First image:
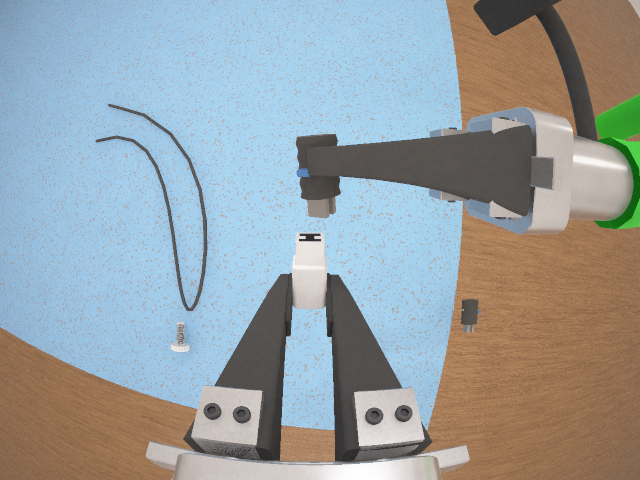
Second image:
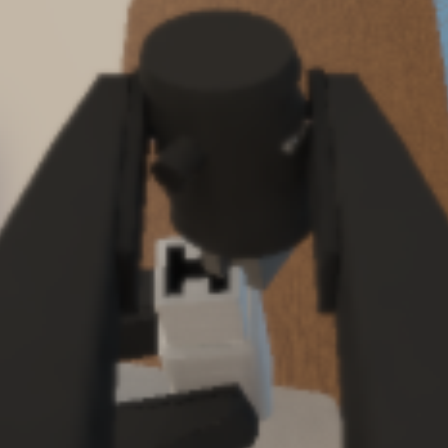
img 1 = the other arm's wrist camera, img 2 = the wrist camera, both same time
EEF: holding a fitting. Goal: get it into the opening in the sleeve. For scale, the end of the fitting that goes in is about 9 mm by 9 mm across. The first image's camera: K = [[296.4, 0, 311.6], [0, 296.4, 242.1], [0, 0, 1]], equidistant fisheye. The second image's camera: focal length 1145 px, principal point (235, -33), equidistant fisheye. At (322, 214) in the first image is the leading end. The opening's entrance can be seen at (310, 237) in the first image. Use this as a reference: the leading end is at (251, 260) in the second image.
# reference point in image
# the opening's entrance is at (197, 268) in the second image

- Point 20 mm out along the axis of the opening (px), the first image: (310, 191)
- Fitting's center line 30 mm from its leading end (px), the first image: (317, 146)
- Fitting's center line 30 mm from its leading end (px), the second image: (221, 81)
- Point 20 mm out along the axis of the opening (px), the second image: (174, 173)
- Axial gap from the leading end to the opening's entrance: 7.5 mm
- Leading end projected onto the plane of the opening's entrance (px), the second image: (258, 294)
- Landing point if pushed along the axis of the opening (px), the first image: (322, 230)
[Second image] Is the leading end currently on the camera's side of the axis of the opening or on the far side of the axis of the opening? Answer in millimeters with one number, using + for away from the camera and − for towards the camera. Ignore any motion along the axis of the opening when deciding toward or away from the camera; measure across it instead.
-6.7
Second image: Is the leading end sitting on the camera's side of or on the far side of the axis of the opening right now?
Camera's side
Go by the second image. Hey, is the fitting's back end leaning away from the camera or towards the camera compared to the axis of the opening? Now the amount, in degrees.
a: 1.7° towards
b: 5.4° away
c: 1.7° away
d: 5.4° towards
b
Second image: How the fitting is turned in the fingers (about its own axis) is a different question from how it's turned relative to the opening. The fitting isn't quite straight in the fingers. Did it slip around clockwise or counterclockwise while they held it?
It slipped around clockwise, 31.4 degrees.
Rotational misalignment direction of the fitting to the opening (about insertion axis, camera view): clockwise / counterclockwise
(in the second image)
clockwise
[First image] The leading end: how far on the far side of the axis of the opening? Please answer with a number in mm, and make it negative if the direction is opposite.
8.6
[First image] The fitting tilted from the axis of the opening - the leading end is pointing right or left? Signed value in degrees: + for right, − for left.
5.4
